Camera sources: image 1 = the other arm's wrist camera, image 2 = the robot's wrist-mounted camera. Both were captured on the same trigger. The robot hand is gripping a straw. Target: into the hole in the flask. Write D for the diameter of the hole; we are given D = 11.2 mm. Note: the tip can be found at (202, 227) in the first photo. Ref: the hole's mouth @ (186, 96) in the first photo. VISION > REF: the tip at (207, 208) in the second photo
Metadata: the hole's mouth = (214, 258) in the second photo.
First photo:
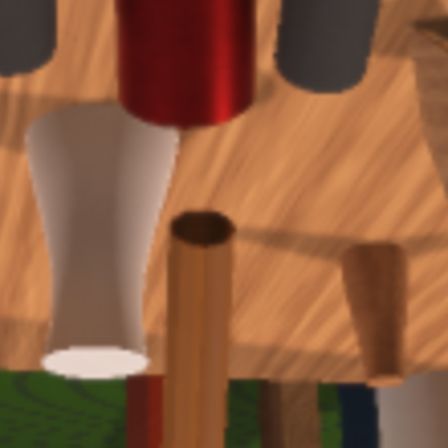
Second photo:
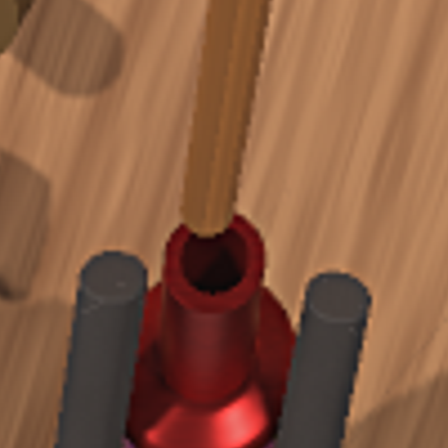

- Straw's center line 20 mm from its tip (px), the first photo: (196, 358)
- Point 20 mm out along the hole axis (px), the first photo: (188, 236)
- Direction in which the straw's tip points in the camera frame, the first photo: [0.04, -0.93, -0.36]
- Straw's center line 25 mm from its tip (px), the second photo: (221, 117)
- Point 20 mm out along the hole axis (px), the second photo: (220, 192)
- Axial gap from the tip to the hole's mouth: 17.8 mm
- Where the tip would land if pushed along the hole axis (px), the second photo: (202, 266)
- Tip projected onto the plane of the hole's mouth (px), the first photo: (201, 101)
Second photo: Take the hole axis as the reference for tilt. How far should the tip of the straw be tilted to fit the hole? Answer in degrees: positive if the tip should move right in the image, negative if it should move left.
+2°
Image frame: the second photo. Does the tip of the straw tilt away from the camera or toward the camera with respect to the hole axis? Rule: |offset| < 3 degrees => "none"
none
